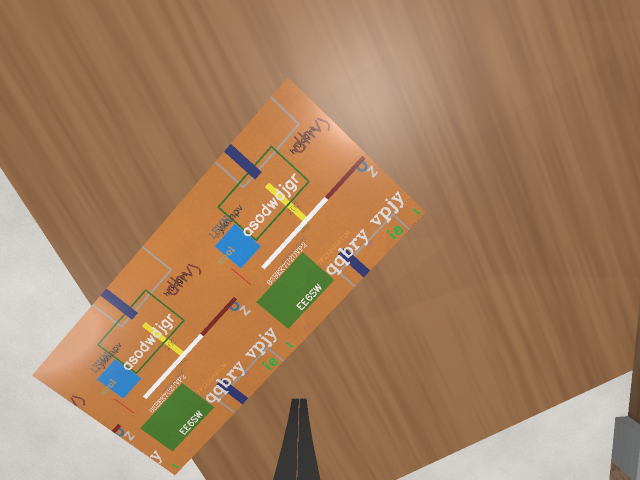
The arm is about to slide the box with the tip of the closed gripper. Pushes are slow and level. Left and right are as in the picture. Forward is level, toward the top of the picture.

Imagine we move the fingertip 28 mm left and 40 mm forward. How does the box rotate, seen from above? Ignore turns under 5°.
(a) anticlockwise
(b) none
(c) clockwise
c
